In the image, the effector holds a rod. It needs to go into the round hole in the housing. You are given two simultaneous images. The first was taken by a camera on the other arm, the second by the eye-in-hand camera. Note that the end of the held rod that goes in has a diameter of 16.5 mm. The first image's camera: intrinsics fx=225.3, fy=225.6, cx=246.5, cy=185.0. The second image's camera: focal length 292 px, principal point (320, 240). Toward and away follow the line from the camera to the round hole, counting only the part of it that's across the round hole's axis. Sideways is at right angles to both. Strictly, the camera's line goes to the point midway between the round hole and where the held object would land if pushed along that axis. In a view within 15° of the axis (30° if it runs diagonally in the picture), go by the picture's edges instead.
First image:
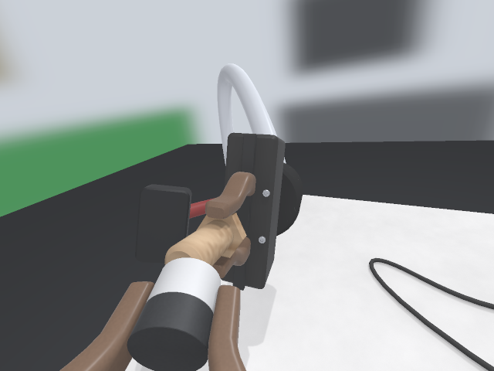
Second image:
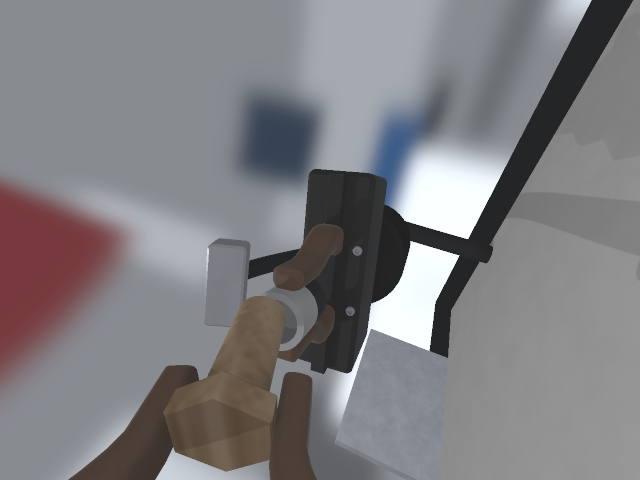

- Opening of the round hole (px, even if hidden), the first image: (190, 280)
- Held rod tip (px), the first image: (180, 267)
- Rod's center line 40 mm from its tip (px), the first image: (221, 232)
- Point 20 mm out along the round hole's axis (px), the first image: (202, 244)
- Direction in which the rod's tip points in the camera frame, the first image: [-0.27, 0.12, -0.96]
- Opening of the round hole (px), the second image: (275, 321)
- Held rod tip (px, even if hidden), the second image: (263, 311)
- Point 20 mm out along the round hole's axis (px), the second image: (243, 349)
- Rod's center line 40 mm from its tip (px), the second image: (224, 424)
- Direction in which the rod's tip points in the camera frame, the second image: [0.05, -0.42, 0.90]
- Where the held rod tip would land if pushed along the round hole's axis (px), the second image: (267, 308)
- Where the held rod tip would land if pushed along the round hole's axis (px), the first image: (178, 272)
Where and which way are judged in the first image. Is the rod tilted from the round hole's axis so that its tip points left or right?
Left
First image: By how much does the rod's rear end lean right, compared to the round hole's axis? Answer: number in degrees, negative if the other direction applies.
19
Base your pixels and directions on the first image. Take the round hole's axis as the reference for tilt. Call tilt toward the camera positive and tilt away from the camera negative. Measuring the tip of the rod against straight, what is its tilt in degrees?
+13°
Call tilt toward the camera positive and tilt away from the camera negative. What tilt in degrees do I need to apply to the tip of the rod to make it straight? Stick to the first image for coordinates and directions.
-13°
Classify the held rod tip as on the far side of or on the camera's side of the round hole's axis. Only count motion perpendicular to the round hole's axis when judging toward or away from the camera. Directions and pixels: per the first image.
Camera's side
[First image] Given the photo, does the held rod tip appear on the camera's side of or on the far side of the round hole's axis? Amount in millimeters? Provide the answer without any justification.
Camera's side, 2 mm
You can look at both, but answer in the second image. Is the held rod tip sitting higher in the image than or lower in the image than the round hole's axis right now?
Higher
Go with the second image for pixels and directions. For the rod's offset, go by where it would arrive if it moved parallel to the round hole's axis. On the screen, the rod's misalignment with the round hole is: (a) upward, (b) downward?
(a) upward
